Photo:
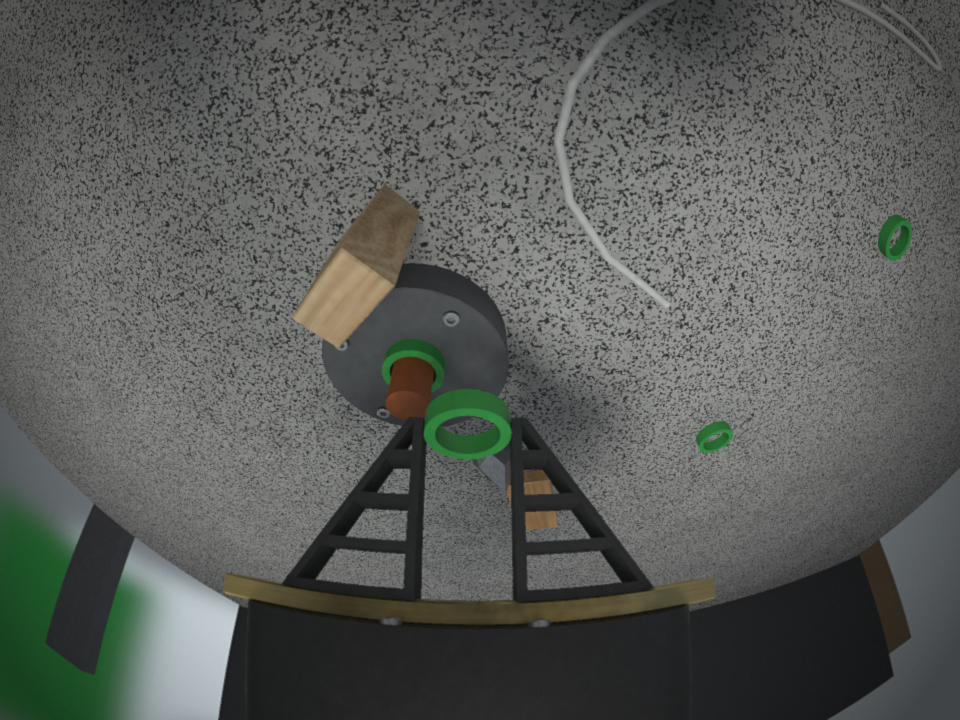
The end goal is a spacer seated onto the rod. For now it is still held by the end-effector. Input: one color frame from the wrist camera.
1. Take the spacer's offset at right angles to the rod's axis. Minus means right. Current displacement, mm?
-19 mm
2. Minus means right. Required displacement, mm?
19 mm
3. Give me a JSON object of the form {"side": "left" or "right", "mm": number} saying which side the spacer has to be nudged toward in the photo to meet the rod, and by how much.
{"side": "left", "mm": 19}
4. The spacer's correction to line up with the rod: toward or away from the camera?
Away
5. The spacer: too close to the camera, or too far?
Too close
